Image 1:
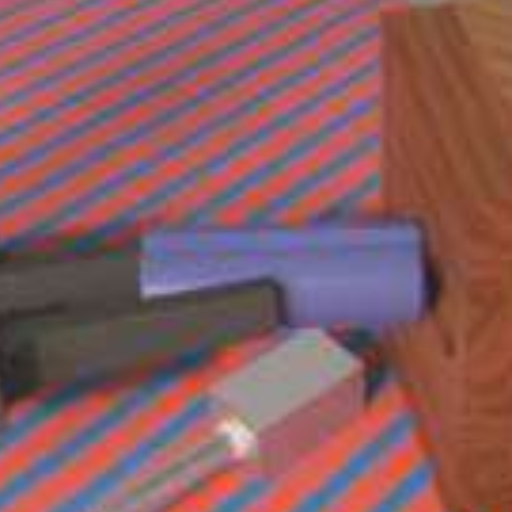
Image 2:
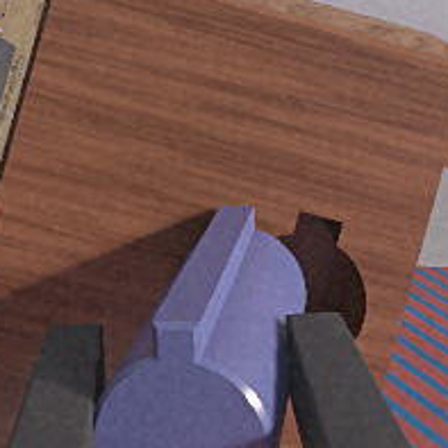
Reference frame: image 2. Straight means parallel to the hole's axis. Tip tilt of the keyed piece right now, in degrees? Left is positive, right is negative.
-9°
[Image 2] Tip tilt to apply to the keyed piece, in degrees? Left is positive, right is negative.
+9°
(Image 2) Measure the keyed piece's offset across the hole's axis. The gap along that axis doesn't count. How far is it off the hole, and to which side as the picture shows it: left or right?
8.8 mm to the left
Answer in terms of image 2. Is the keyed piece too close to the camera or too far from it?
Too close
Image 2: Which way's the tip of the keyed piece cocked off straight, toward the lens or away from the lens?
Away
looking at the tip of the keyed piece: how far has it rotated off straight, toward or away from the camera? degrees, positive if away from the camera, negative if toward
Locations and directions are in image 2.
+6°
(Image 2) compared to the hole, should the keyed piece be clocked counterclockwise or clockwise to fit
clockwise
